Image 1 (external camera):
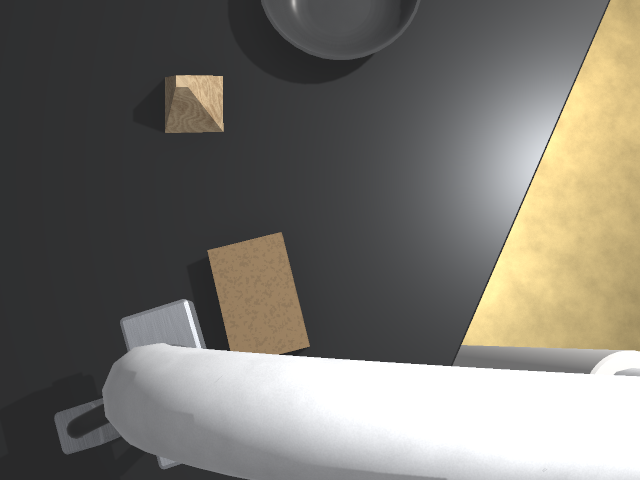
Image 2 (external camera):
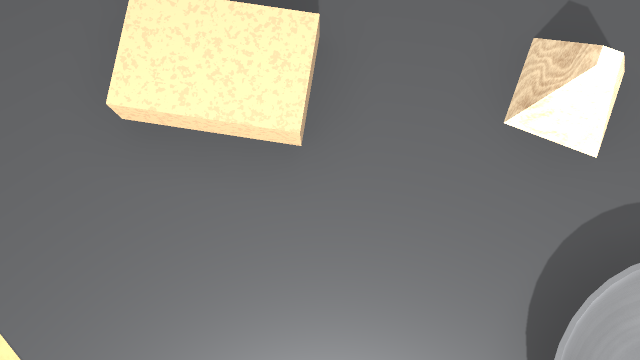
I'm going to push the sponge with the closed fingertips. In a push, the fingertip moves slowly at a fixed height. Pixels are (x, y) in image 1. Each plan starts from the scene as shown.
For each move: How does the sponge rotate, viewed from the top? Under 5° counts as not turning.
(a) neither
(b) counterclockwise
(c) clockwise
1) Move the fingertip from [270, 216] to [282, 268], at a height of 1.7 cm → c
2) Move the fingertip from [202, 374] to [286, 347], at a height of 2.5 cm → b
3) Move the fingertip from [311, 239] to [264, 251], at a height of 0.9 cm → b
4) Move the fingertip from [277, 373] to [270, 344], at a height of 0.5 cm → a
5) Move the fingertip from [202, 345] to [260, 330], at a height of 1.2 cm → b
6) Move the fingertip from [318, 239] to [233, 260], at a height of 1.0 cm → b
